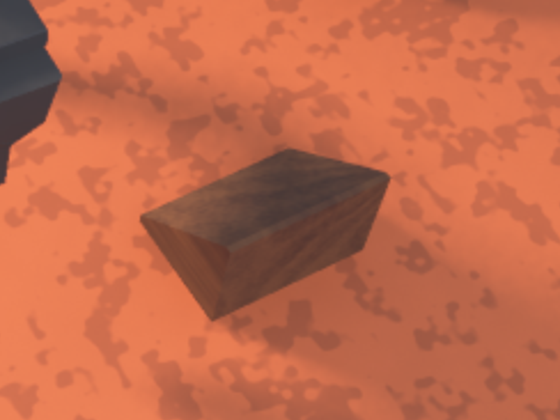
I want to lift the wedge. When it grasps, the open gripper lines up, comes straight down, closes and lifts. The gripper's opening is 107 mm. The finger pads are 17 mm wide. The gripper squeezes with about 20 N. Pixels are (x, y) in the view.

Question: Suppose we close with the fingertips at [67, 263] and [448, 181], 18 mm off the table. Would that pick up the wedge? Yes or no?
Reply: Yes
